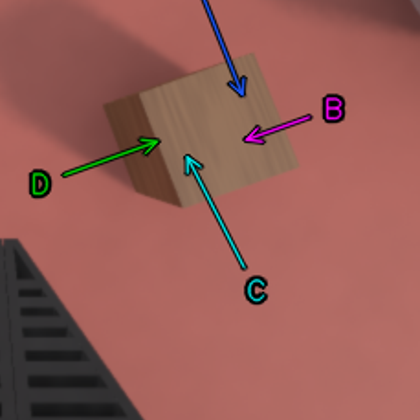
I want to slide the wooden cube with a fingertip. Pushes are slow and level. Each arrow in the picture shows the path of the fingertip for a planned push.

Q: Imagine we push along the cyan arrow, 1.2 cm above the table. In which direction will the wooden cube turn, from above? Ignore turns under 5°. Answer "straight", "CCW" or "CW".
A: straight
